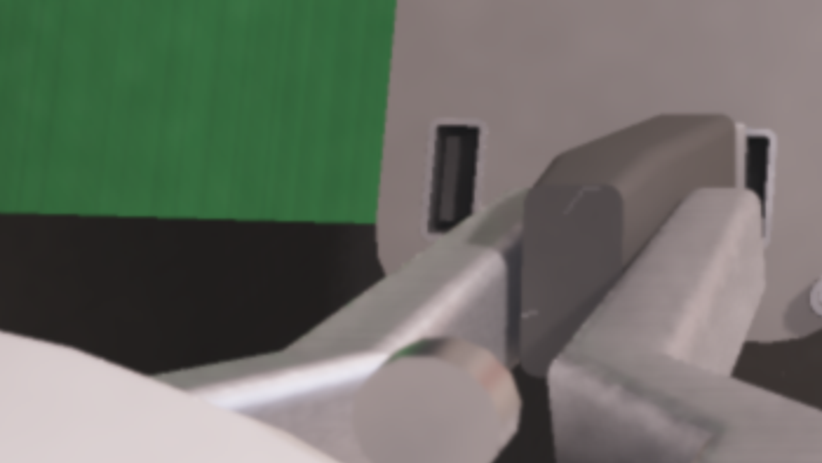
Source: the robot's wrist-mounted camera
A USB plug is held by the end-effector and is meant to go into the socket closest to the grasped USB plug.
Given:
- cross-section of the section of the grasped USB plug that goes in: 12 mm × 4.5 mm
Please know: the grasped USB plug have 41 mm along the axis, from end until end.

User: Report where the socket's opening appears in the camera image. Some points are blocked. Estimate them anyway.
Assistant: [745, 188]
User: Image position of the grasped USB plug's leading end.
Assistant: [725, 176]
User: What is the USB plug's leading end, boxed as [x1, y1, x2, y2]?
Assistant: [704, 123, 746, 229]
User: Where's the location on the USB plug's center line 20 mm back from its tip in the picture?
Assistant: [665, 216]
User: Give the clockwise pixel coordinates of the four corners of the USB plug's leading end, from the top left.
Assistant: [706, 123], [746, 123], [744, 229], [704, 229]
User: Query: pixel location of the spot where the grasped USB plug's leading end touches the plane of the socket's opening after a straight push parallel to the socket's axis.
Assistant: [731, 172]
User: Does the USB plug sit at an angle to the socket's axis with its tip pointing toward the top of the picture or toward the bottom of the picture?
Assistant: Up
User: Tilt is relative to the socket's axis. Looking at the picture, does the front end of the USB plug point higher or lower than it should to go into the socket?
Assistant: higher
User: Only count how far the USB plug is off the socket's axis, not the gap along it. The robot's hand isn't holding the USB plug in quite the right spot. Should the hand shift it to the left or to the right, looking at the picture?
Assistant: It should shift it to the right.
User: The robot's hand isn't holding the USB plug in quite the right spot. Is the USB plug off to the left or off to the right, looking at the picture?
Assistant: It's off to the left.
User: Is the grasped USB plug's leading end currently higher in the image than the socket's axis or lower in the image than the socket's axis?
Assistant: Higher
